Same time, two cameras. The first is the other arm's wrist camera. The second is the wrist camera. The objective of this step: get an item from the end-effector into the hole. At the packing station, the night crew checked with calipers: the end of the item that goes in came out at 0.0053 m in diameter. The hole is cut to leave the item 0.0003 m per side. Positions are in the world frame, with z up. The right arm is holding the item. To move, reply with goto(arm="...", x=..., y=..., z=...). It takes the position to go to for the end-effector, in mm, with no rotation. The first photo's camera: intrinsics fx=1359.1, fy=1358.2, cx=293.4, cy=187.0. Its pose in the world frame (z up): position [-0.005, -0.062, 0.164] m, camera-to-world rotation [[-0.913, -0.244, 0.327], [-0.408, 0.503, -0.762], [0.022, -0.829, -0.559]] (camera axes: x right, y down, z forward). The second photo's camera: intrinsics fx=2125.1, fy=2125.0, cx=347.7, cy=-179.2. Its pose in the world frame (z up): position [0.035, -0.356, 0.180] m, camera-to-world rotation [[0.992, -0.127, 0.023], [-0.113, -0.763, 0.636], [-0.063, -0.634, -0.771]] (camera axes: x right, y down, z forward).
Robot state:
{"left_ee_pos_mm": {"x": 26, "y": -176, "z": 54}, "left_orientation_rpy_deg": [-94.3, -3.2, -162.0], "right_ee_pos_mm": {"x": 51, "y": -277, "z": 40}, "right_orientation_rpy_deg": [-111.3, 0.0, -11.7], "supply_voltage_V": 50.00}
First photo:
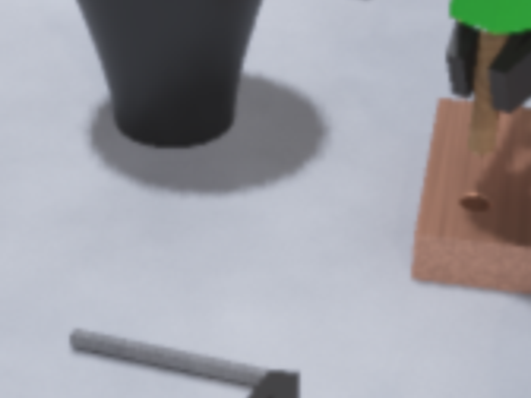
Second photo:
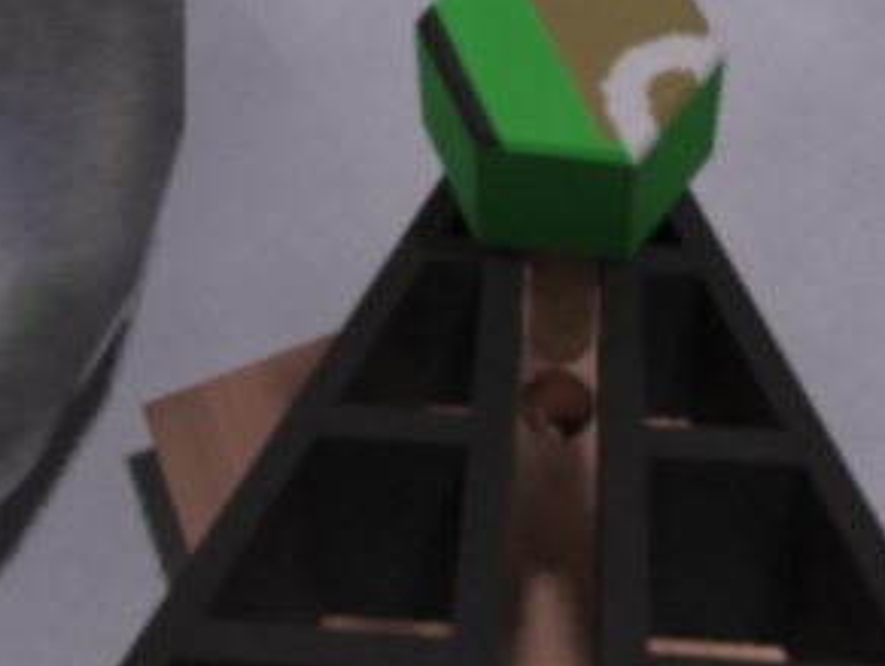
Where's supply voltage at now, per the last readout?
50.00 V
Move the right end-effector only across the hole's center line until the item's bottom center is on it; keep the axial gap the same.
goto(arm="right", x=51, y=-277, z=40)
